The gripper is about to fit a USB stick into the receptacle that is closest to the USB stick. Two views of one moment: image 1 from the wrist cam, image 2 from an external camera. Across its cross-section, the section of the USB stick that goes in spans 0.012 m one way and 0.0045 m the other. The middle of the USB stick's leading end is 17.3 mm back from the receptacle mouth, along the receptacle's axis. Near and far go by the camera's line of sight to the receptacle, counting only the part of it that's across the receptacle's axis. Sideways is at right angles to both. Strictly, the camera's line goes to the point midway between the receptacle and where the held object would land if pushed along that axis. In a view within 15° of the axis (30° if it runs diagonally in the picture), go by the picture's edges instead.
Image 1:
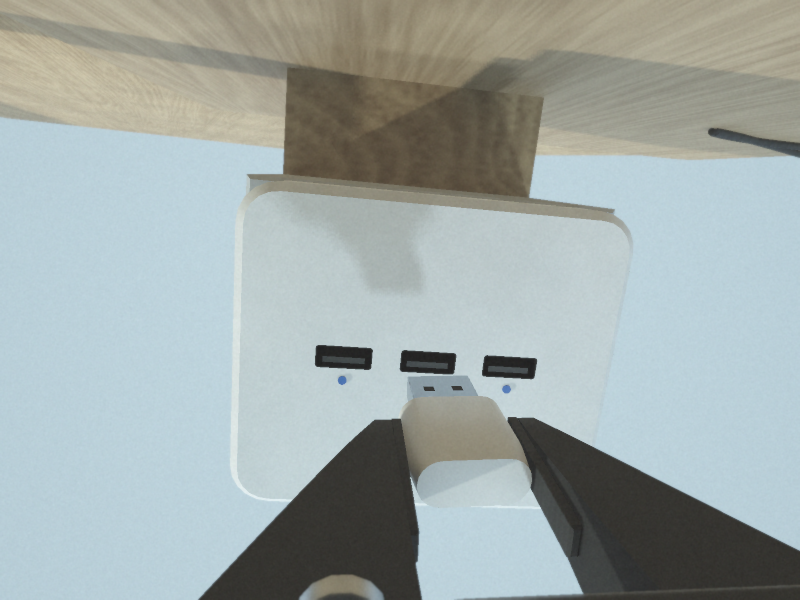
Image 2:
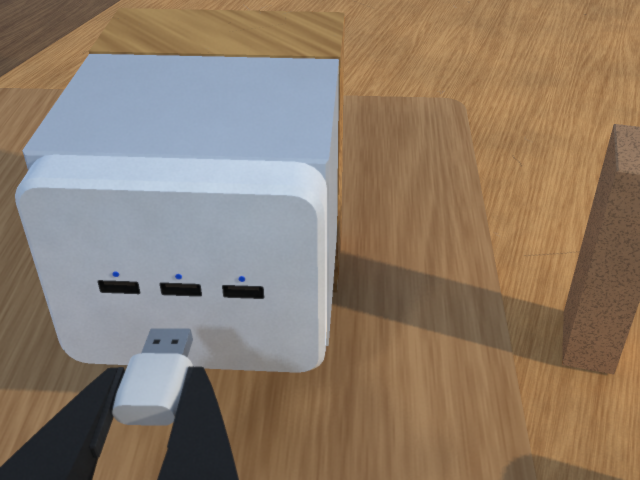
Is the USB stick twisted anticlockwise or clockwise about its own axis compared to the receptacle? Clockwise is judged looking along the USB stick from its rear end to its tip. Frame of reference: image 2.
Anticlockwise
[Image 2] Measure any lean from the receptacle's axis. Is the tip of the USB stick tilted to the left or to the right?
The tip is tilted to the right.
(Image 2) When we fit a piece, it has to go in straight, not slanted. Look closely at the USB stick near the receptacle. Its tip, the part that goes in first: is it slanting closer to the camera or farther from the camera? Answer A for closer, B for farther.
B
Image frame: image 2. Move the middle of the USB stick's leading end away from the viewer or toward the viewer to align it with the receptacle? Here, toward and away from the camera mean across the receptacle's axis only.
Toward
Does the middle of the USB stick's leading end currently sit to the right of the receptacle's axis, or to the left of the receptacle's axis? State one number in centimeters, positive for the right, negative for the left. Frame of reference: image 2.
0.1
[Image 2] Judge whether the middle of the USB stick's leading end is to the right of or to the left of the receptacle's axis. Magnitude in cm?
0.1 cm right
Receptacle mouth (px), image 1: [428, 362]
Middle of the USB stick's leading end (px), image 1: [437, 385]
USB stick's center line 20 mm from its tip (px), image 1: [458, 441]
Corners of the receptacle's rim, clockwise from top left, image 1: [401, 349], [456, 353], [454, 374], [399, 371]
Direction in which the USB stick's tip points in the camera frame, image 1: [-0.10, -0.28, 0.95]
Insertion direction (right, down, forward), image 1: [-0.09, -0.24, 0.97]
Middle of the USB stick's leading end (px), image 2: [172, 333]
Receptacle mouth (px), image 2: [180, 289]
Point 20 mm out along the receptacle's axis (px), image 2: [166, 336]
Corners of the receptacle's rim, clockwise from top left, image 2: [159, 282], [200, 283], [202, 296], [161, 295]
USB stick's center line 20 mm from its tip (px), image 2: [154, 384]
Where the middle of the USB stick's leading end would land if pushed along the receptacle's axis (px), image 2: [184, 293]
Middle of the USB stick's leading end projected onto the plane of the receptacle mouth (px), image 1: [425, 355]
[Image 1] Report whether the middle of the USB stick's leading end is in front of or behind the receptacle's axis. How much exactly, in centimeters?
0.2 cm in front
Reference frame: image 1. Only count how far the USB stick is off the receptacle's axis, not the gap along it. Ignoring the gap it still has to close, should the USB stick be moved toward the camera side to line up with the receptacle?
No
